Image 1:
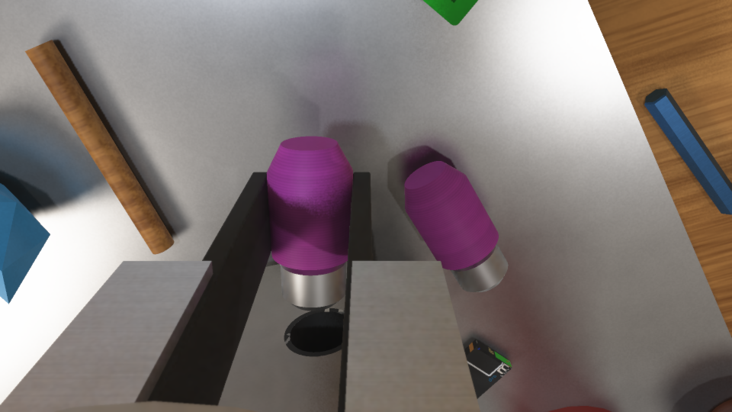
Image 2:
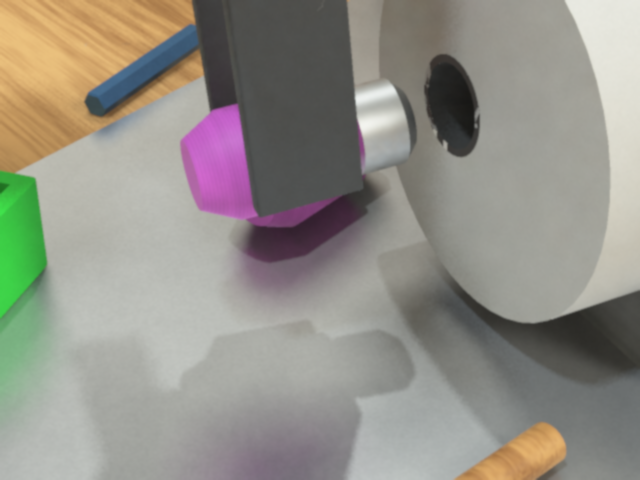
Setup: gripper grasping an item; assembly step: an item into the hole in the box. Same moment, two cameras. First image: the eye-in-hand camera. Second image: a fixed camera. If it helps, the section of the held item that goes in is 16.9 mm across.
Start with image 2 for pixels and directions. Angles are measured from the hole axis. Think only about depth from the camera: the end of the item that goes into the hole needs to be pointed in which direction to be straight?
Away from the camera
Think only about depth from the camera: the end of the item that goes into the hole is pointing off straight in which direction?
Toward the camera
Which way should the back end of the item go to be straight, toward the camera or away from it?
Toward the camera, by 9°.
